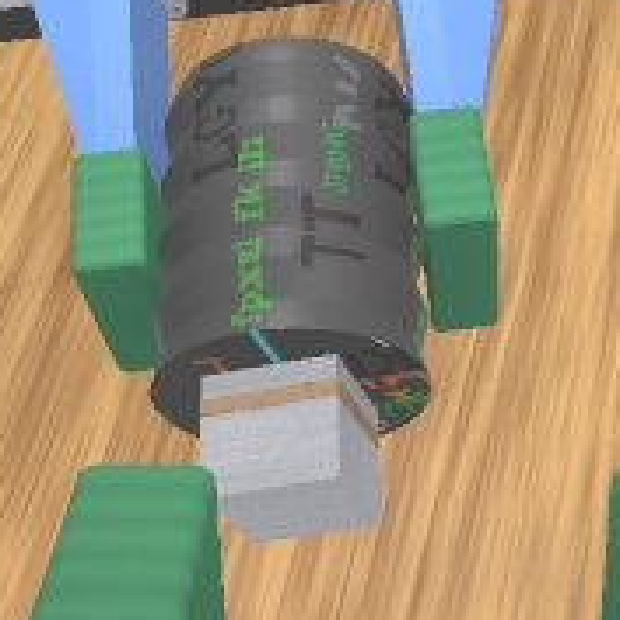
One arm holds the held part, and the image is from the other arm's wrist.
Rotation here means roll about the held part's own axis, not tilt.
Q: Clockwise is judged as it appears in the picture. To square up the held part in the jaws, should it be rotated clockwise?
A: yes
